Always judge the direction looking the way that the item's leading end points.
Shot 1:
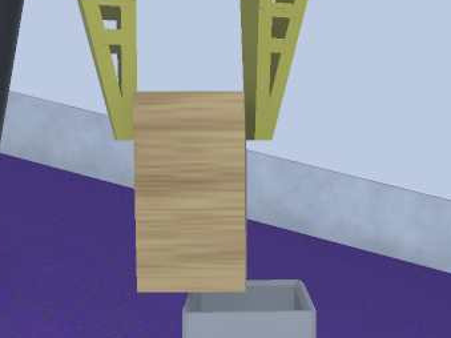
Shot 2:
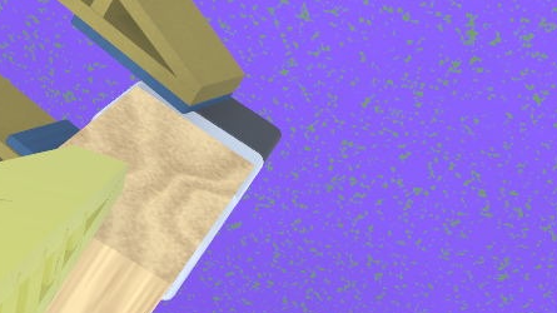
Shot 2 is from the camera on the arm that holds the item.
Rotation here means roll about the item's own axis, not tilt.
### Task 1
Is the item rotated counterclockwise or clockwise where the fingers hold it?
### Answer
Clockwise
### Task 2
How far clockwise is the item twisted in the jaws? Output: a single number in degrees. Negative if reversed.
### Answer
18
